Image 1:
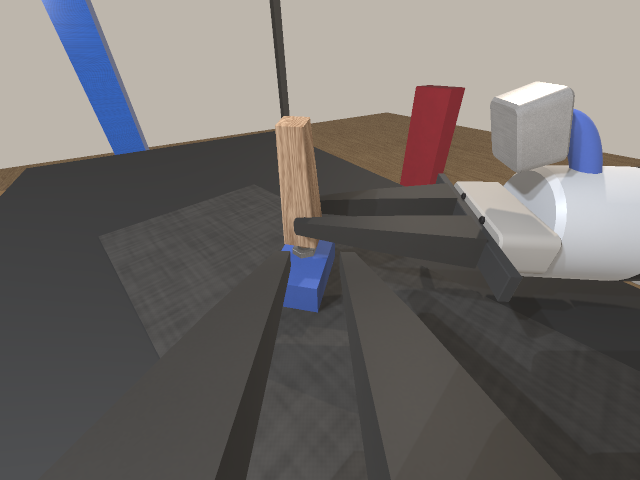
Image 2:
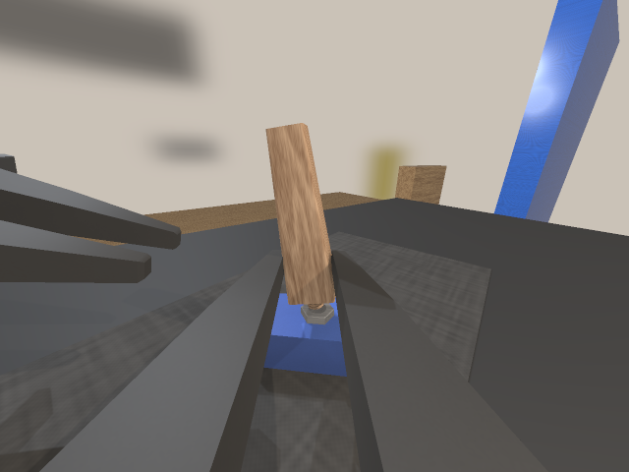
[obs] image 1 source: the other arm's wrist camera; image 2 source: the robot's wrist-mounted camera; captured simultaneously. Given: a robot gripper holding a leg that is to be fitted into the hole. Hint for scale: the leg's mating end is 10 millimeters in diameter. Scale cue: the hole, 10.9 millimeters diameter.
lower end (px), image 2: (315, 304)
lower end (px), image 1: (305, 244)
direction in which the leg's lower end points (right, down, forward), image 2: [0.14, 0.92, 0.37]
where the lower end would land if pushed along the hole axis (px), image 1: (305, 247)
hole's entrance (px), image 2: (317, 307)
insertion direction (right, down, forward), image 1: [0.02, 0.81, 0.58]
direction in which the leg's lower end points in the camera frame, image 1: [0.03, 0.72, 0.70]
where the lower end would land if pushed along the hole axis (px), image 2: (315, 308)
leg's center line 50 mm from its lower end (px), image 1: (299, 191)
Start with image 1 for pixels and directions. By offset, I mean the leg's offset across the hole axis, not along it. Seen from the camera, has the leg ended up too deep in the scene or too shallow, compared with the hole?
Too shallow
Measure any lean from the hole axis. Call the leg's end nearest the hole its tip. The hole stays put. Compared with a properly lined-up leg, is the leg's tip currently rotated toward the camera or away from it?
The tip is rotated 8° away from the camera.
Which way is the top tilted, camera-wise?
Toward the camera.
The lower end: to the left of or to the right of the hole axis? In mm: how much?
right, 1 mm
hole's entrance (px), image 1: (304, 246)
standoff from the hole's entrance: 3 mm
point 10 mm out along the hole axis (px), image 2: (317, 293)
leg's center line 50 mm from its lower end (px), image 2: (303, 224)
